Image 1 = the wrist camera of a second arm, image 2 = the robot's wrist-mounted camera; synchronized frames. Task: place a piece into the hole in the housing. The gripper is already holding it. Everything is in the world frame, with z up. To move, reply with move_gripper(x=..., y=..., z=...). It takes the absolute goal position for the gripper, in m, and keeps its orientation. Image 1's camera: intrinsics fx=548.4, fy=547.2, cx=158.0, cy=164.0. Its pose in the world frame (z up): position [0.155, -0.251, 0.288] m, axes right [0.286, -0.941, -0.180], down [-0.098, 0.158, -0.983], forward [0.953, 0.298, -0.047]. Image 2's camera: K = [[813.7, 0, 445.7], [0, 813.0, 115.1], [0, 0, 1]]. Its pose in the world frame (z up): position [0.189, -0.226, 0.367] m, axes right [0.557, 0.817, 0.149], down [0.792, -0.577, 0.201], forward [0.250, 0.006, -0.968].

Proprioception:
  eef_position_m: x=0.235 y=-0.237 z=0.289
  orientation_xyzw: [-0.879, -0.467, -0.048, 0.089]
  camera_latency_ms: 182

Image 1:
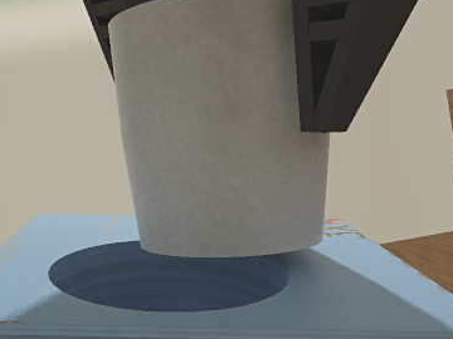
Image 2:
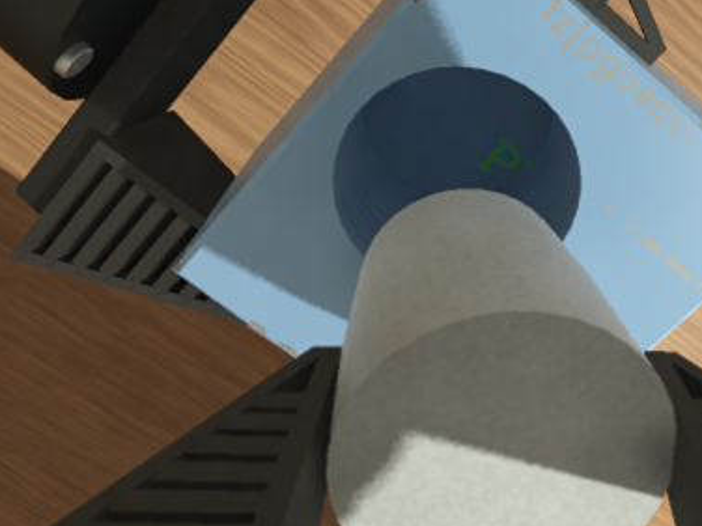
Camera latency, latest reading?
182 ms

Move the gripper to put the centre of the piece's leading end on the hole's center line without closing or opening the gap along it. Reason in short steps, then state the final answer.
Now at x=0.235 y=-0.237 z=0.289
Move by x=-0.011 y=0.006 z=0.001
x: 0.235 - 0.011 = 0.224
y: -0.237 + 0.006 = -0.231
z: 0.289 + 0.001 = 0.290
Answer: move_gripper(x=0.224, y=-0.231, z=0.290)
